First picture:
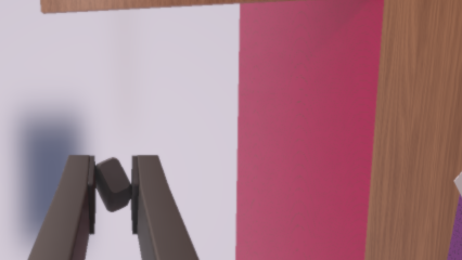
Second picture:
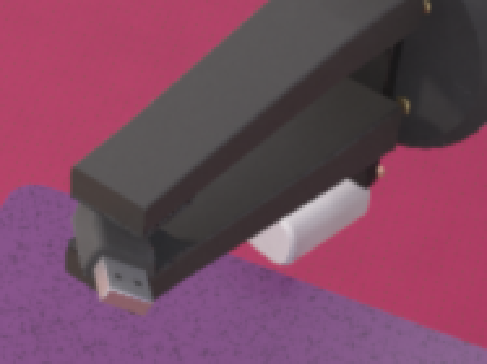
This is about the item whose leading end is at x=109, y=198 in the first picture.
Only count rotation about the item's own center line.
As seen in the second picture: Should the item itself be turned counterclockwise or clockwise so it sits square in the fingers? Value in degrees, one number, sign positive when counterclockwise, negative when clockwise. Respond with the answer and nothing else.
+26
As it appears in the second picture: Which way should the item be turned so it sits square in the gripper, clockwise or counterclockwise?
Counterclockwise
